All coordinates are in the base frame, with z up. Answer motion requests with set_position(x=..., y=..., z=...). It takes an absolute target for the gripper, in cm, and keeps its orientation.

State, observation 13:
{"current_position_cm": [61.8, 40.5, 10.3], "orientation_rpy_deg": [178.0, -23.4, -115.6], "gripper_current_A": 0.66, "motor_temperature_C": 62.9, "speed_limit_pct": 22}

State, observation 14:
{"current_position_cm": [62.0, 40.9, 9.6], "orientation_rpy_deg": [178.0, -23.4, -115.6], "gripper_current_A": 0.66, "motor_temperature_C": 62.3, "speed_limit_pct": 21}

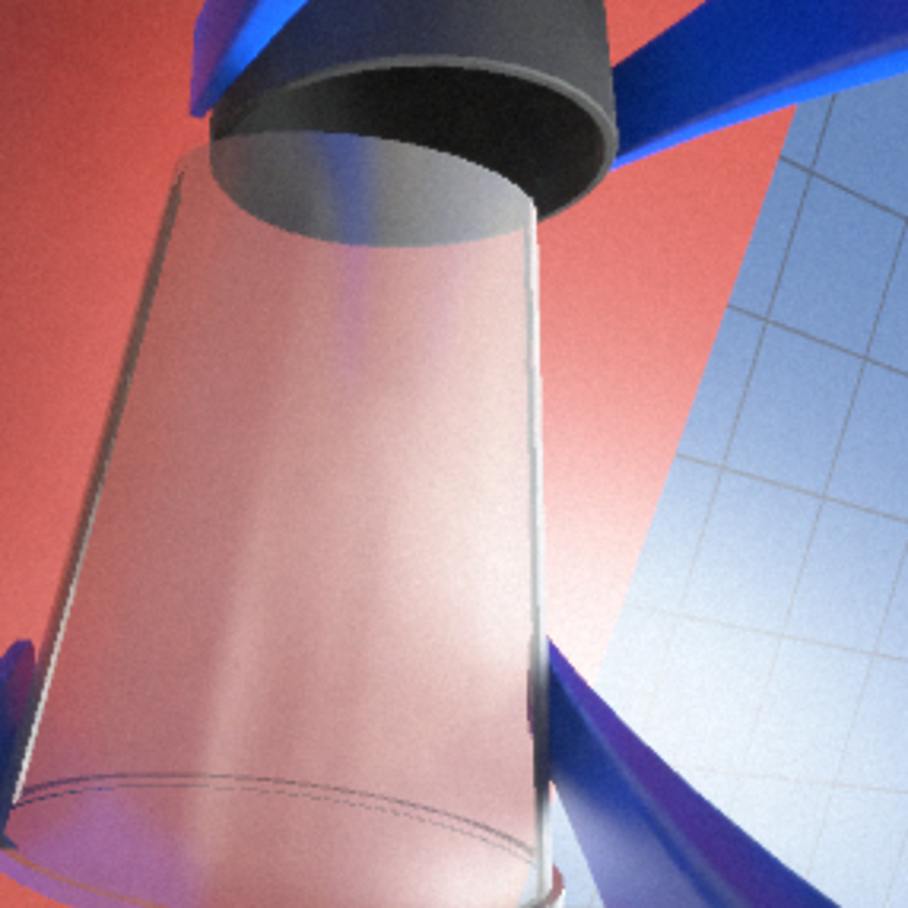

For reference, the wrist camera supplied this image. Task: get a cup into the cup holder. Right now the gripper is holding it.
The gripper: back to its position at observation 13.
set_position(x=61.8, y=40.5, z=10.3)
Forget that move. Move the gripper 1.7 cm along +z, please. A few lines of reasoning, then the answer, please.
Now at [62.0, 40.9, 9.6]
Move by [0.0, 0.0, 1.7]
x: 62.0 + 0.0 = 62.0
y: 40.9 + 0.0 = 40.9
z: 9.6 + 1.7 = 11.3
=> set_position(x=62.0, y=40.9, z=11.3)
